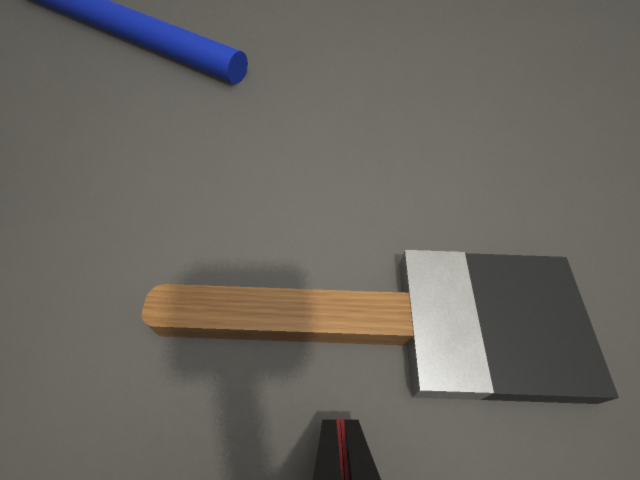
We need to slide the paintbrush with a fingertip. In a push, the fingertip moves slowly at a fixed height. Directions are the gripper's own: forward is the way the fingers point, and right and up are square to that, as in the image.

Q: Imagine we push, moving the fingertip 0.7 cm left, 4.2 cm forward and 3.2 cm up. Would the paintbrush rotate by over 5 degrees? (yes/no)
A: yes
